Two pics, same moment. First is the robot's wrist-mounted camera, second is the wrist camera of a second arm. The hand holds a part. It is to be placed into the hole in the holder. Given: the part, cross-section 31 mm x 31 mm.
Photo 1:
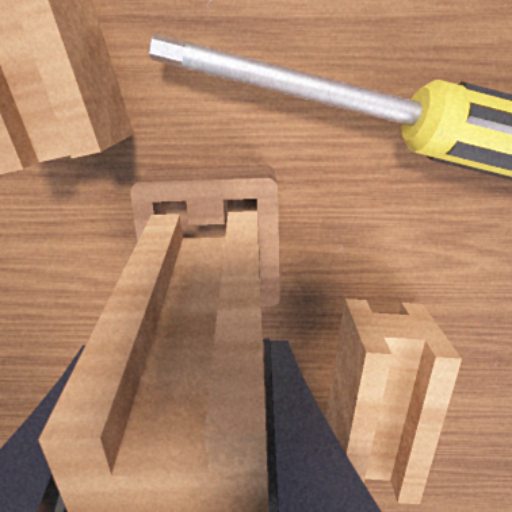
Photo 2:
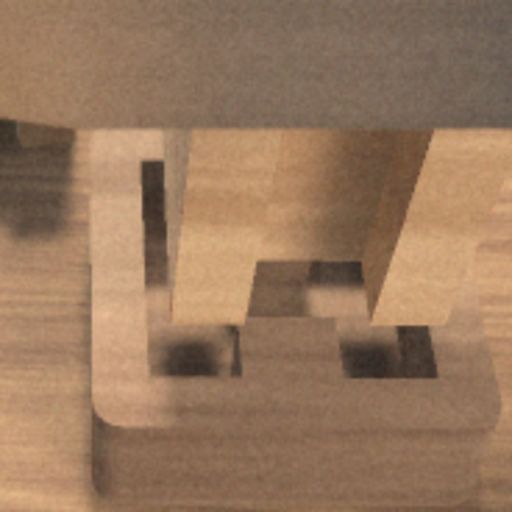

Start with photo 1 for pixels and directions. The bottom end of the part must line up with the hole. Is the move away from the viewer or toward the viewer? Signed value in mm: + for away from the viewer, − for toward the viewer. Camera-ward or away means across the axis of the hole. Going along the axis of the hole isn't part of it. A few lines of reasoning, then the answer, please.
Photo 1: tip at x=208, y=257, hole at x=208, y=247
Photo 2: tip at x=295, y=209, hole at x=279, y=261
Let g be the gap along the axis, d the offset away from photo 1's camera, and s the offset to the right in photo 1
s ≈ 0.8 mm
In photo 1 it looks 2.9 mm out along the axis: 0.45 g + 0.89 d - 0.01 s = 2.9
In photo 2 it looks 6.4 mm out along the axis: 0.61 g - 0.79 d - 0.07 s = 6.4
Solving: g = 9.0 mm, d = -1.3 mm
Final answer: +1.3
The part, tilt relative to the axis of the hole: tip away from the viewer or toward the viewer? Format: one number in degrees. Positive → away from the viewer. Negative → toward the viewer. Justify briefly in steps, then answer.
If it were straight, the part would be seen about 28° from end-on
It's seen about 34° from end-on
Its rear end leans 34 - 28 = 6° away from the viewer, so its tip points toward the viewer
Final answer: -6
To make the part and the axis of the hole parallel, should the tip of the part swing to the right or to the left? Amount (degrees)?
Right, 2 degrees
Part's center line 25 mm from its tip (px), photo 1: x=198, y=313
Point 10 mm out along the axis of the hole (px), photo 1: x=204, y=262
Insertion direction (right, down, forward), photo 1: [0.01, -0.31, 0.95]
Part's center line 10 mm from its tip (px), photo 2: x=305, y=162
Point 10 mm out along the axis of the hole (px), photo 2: x=287, y=210
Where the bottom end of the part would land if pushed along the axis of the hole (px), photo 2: x=287, y=255
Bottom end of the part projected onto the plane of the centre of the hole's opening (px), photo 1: x=211, y=245
